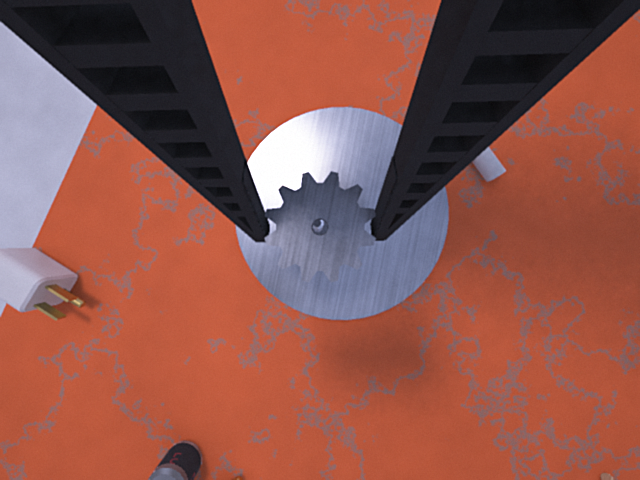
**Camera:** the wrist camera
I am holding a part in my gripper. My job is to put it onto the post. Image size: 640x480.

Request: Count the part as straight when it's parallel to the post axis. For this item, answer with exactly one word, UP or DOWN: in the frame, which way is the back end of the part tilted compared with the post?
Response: DOWN

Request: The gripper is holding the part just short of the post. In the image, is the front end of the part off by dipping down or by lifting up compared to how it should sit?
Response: up

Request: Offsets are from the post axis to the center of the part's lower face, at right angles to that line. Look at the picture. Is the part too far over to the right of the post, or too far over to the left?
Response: right

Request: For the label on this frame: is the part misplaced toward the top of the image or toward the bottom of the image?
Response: Bottom
